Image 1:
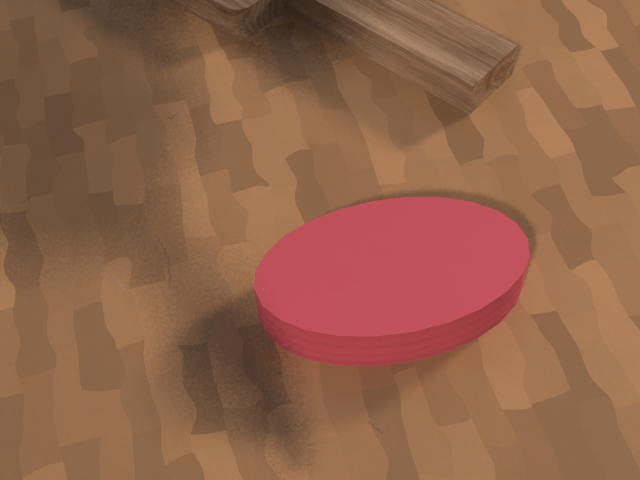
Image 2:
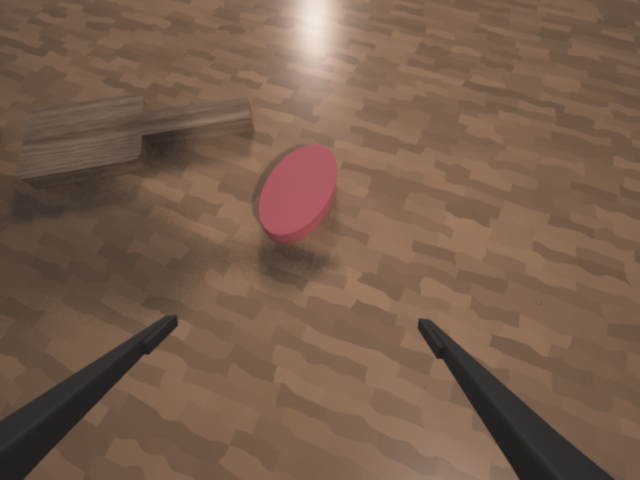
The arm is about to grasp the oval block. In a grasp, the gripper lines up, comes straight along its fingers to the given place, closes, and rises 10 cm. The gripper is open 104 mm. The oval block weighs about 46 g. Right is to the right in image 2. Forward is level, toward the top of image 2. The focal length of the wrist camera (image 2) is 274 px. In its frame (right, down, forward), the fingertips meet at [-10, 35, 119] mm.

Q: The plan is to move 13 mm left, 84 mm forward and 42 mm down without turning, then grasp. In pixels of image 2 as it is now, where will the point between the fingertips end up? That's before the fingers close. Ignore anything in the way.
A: [287, 202]

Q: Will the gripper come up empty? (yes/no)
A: yes

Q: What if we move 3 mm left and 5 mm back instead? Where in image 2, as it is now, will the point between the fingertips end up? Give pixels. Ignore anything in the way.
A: [289, 332]
